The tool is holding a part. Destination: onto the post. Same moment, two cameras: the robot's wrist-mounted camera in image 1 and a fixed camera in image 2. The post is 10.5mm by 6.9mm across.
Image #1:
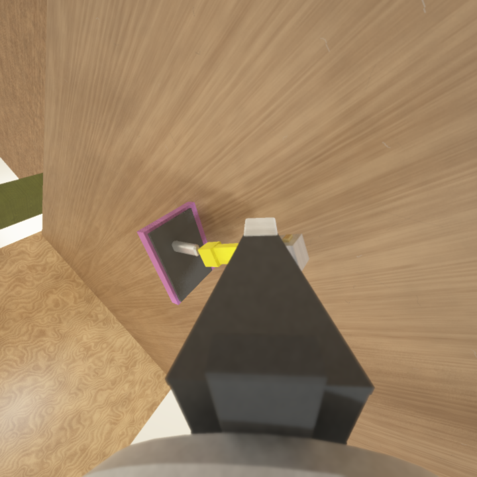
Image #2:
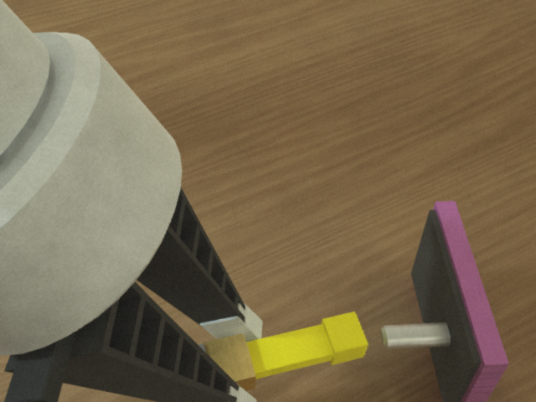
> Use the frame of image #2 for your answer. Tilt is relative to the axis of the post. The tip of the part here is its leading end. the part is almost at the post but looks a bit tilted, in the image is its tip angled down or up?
its tip is angled up.
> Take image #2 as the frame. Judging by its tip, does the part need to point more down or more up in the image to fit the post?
down
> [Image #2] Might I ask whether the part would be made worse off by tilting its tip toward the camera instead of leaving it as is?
No
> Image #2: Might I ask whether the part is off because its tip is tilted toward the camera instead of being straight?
No
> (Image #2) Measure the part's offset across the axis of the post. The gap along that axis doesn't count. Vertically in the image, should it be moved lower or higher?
Lower
